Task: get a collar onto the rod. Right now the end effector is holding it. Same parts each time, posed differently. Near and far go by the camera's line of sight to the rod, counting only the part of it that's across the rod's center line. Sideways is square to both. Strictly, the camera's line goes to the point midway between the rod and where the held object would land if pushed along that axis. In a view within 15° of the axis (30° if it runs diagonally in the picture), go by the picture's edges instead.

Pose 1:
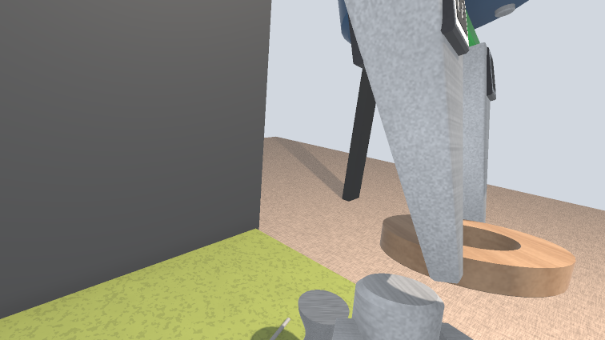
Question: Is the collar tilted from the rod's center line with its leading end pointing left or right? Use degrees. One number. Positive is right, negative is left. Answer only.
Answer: -0.9
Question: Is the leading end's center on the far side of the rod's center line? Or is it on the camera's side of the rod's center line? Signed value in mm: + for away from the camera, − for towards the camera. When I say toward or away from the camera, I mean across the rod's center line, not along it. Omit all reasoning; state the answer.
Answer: +12.3
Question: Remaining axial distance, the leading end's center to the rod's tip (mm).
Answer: 9.7 mm

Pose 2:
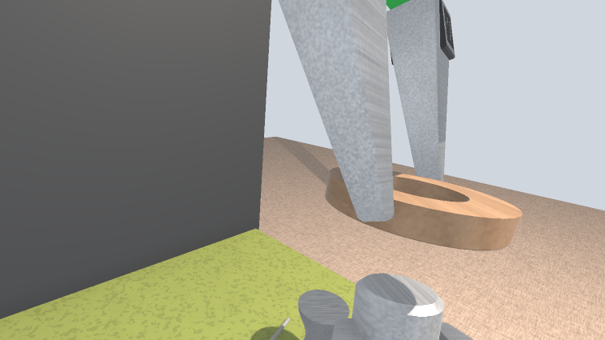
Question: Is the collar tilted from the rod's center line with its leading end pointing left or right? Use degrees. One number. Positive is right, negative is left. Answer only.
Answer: -7.5
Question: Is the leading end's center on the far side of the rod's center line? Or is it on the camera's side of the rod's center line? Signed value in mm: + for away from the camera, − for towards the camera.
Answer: -2.9
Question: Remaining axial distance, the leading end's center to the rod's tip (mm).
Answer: 24.4 mm

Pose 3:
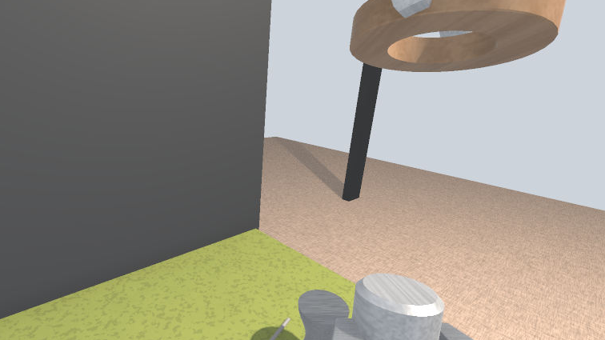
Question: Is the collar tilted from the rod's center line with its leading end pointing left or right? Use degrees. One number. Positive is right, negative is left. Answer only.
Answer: -1.7
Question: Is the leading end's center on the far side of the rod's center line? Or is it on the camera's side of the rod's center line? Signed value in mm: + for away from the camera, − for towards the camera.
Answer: +2.6
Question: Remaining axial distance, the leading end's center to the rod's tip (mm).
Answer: 69.5 mm

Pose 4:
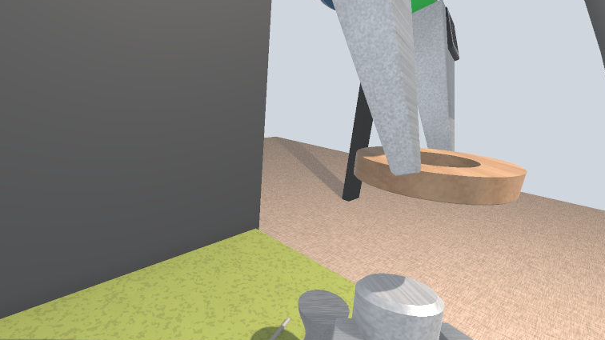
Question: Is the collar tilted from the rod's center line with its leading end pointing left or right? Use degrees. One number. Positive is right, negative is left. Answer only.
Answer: -3.4
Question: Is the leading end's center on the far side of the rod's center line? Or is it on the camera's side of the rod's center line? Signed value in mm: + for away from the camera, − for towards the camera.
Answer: +17.0
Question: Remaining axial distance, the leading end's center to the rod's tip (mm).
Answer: 32.3 mm

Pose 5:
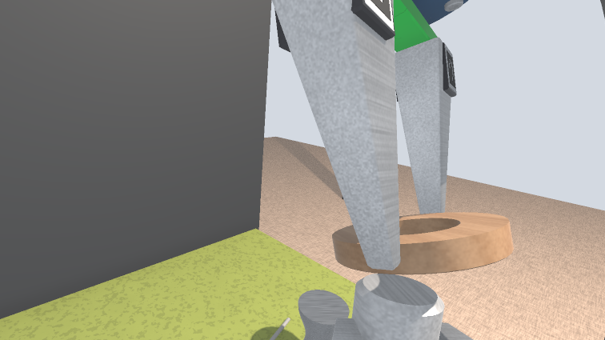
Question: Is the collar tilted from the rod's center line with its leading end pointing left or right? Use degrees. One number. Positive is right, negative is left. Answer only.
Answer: +15.3
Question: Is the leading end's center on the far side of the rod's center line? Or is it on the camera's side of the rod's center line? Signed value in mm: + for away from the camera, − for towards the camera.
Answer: +3.8
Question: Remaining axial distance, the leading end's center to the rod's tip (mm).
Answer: 11.6 mm

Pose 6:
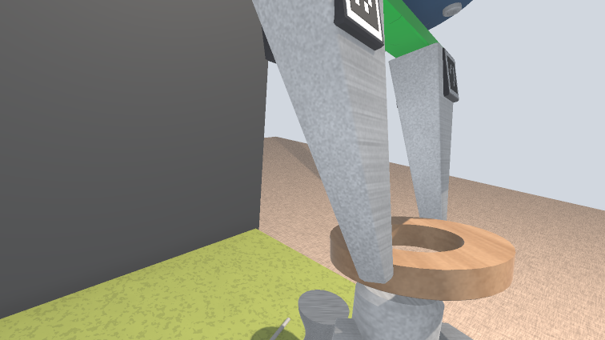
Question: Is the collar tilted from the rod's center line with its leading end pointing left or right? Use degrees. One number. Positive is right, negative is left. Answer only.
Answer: +5.0
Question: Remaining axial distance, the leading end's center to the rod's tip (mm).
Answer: 9.0 mm

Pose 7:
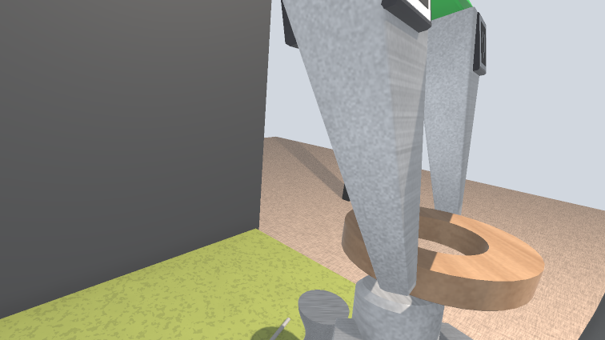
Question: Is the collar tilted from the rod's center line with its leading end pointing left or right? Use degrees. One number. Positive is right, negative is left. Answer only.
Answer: -4.1
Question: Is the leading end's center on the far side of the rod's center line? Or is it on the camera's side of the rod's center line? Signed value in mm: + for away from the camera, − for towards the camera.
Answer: -1.6
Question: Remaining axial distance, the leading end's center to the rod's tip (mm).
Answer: 12.0 mm
